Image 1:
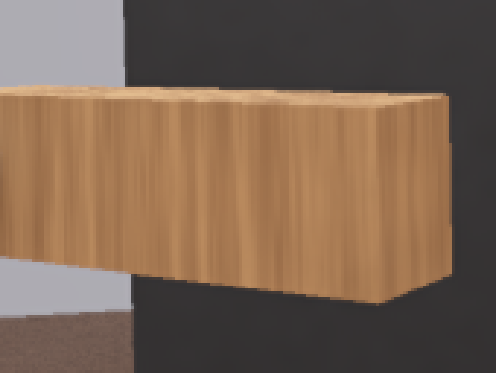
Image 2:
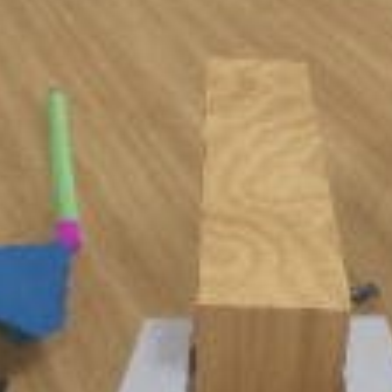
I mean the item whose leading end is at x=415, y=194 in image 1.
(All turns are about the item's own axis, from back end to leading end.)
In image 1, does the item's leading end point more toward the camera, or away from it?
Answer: Toward

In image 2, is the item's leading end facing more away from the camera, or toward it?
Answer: Away

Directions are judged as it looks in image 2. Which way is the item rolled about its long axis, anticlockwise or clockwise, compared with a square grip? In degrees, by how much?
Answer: 4.2 deg clockwise

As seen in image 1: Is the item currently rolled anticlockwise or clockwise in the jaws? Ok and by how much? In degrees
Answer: 4.2 deg anticlockwise
